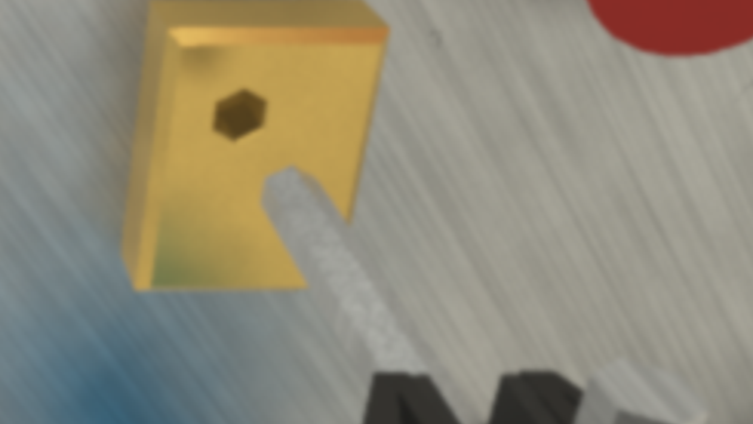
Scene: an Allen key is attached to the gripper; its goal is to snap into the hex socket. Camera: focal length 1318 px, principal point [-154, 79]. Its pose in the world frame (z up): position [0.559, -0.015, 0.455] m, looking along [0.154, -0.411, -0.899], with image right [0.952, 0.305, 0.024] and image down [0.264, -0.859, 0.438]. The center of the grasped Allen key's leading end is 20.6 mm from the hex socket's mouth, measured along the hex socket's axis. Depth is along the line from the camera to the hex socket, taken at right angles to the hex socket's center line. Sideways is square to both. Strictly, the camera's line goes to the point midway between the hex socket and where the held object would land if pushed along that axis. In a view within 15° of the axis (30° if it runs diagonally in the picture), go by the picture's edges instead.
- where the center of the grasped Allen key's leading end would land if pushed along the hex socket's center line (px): [240, 116]
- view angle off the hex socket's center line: 33°
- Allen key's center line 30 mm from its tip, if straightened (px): [375, 329]
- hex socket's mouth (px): [240, 116]
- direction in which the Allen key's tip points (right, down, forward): [-0.02, -0.44, 0.90]
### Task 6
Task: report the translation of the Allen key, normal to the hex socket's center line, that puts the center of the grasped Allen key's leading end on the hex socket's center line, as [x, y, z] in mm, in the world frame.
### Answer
[0.0, 0.0, 0.0]
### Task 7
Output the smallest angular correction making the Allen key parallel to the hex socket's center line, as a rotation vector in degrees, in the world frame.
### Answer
[0, 0, 0]
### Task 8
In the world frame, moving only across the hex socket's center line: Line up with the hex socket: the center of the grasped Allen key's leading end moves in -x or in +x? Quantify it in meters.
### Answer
0.0000 m
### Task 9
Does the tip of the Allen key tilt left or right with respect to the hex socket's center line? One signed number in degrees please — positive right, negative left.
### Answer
0
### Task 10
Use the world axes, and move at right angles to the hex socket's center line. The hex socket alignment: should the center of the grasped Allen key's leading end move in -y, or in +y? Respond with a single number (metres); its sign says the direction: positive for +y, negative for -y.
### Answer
0.0000
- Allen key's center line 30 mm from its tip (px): [375, 329]
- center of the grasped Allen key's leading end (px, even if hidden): [286, 189]
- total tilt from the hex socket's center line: 0°
